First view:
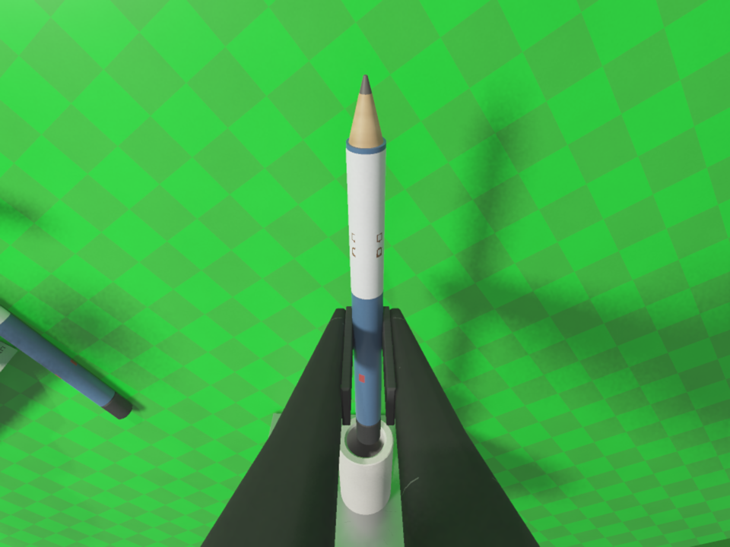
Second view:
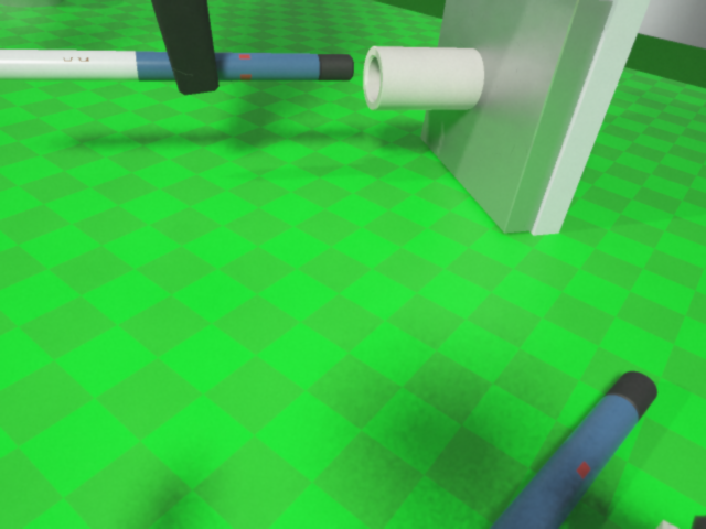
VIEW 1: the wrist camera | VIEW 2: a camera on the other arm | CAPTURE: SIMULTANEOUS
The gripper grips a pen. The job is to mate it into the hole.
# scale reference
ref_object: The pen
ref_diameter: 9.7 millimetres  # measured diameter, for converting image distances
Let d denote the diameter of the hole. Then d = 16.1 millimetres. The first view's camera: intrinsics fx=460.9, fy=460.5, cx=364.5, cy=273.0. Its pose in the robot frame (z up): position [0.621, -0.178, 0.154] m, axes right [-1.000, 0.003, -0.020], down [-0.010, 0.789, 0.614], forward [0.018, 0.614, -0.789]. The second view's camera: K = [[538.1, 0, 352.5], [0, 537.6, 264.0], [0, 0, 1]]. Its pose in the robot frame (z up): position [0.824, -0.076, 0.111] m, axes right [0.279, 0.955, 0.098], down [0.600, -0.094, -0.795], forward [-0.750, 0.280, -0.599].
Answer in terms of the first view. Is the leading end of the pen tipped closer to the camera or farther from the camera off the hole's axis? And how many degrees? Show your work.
Leading end at [368, 435]
50 mm back along its center line: [367, 350]
If it were straight, that would be at [368, 350]
The difference has a component of 0.0 px closer to the camera
At about 2.21 px/mm, that's 0.0 / 2.21 = 0.0 mm
Its rear end leans asin(0.0 / 50) = 0° that way
Answer: 0 degrees

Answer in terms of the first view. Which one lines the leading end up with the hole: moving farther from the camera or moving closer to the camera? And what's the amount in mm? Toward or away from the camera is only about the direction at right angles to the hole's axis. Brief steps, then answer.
The first view: leading end at [368, 435], hole at [365, 438]
The second view: leading end at [351, 67], hole at [372, 79]
Let g be the gap along the axis, d the offset away from the first view's camera, and s the offset to the right in the first view
s ≈ 1.3 mm
In the first view it looks 1.3 mm out along the axis: 0.54 g + 0.84 d = 1.3
In the second view it looks 8.2 mm out along the axis: 0.94 g + 0.1 d + 0.31 s = 8.2
Solving: g = 8.7 mm, d = -4.1 mm
Answer: 4.1 mm farther
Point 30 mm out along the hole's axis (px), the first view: [365, 394]
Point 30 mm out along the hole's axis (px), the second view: [297, 79]
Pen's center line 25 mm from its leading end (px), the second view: [287, 67]
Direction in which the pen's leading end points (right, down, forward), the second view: [0.95, -0.10, 0.29]
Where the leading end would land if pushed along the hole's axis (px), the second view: [372, 68]
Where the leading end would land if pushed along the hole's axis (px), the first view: [368, 447]

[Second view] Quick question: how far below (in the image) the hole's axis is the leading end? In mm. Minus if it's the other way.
-4.1

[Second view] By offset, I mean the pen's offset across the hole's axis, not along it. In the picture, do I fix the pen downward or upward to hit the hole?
Fix it downward in the picture.

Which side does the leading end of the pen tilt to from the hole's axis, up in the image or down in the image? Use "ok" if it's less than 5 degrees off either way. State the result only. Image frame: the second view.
ok

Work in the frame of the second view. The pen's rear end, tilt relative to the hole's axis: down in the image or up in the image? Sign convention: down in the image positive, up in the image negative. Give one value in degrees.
0
